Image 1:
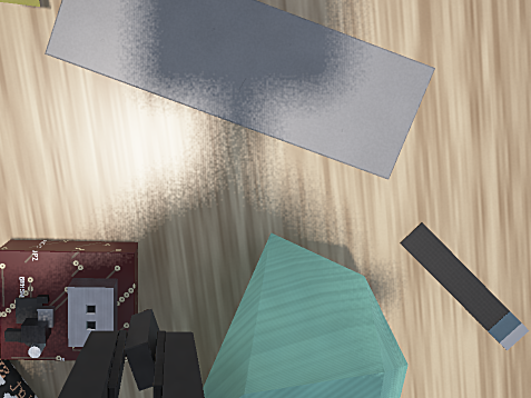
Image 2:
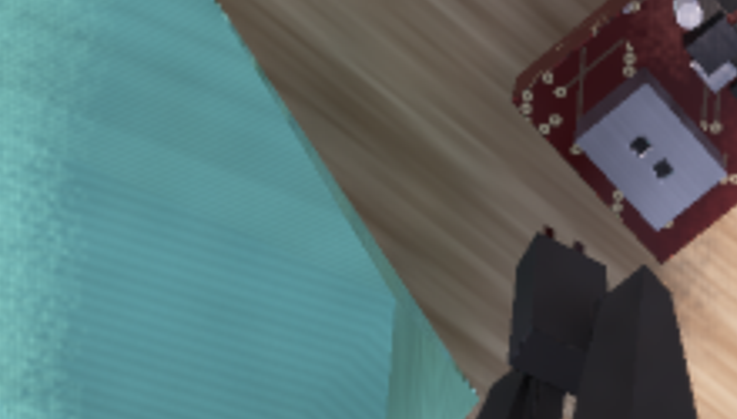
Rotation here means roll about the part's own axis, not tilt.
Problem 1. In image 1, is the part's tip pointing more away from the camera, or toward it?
away

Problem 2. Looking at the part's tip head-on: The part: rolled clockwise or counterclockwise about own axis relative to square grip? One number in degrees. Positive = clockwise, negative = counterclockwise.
20

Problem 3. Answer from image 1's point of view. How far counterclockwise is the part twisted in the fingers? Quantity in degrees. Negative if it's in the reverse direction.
20

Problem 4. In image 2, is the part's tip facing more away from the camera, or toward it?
away

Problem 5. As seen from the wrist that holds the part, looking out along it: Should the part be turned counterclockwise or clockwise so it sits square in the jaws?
clockwise

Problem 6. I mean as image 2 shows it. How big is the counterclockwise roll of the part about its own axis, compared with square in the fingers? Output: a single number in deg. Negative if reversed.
20
